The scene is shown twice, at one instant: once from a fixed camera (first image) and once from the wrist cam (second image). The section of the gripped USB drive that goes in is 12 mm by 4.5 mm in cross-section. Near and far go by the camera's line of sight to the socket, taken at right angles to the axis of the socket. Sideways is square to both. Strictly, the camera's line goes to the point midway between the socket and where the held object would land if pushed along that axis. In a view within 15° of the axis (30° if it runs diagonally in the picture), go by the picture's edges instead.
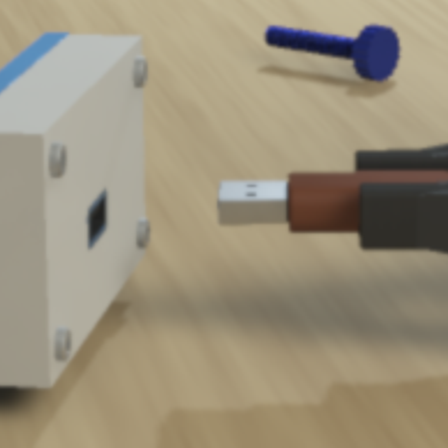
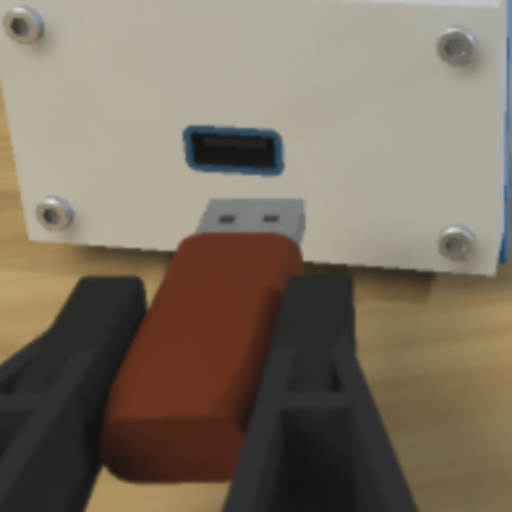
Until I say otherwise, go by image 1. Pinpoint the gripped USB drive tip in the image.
(218, 202)
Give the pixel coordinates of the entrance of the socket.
(97, 218)
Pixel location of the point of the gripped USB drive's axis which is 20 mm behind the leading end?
(334, 202)
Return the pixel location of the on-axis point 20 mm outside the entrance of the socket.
(213, 223)
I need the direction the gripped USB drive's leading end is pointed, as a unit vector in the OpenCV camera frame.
[-1.00, 0.01, 0.05]
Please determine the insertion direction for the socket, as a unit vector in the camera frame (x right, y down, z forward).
[-0.98, -0.04, 0.19]
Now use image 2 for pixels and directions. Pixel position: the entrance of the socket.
(233, 150)
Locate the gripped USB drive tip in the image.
(258, 213)
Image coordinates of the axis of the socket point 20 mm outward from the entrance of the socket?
(180, 216)
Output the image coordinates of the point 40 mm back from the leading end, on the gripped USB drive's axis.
(185, 419)
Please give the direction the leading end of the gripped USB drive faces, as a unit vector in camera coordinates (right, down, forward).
[-0.01, -0.37, 0.93]
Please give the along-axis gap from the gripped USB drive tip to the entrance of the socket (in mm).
19 mm
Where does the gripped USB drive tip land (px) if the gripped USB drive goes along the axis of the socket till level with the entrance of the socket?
(300, 149)
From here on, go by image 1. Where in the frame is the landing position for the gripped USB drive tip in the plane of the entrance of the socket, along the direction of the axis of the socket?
(110, 198)
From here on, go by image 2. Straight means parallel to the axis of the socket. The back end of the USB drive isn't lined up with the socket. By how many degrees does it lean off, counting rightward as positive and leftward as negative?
+7°
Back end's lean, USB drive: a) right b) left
a
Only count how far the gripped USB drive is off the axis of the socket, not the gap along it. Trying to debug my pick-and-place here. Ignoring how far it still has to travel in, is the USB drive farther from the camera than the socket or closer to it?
Closer
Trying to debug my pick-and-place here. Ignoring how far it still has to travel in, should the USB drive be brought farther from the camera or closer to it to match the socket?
Farther
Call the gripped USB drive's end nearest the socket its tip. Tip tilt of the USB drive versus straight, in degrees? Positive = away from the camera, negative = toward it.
+5°
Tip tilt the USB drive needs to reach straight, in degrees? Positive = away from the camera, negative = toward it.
-5°
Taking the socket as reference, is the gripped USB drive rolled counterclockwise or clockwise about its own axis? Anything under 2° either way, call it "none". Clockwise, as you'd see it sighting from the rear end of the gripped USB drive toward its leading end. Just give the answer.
none
